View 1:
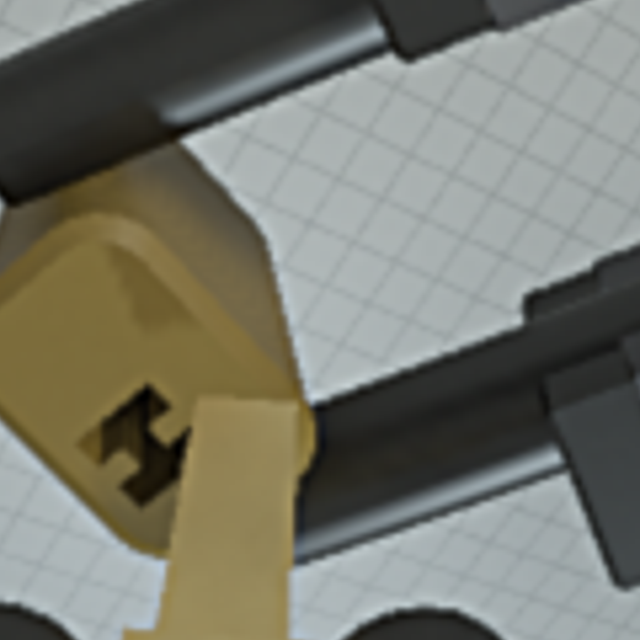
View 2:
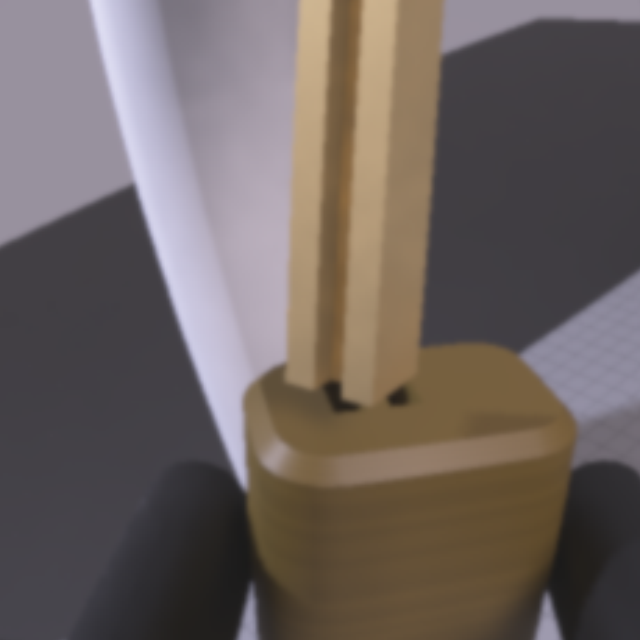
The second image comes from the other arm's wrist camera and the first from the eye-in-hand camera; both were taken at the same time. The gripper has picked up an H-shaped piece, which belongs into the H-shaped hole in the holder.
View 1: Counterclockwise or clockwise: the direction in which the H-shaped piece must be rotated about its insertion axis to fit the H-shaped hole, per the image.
counterclockwise
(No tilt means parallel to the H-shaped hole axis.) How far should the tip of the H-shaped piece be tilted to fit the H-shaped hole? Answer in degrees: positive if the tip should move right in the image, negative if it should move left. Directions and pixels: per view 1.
-6°
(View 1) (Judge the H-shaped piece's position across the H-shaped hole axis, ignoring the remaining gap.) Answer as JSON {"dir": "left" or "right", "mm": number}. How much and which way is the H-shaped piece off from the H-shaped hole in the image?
{"dir": "right", "mm": 9.3}
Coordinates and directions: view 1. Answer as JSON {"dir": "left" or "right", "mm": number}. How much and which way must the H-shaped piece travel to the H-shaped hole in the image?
{"dir": "left", "mm": 9.3}
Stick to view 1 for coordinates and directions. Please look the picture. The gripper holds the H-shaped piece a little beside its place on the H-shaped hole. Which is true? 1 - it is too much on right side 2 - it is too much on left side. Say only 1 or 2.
1
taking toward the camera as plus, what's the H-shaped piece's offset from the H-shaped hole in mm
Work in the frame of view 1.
+2.2 mm
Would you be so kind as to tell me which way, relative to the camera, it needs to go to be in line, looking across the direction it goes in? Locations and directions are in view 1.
Away from the camera
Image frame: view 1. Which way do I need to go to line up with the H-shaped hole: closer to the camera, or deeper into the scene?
Deeper into the scene.
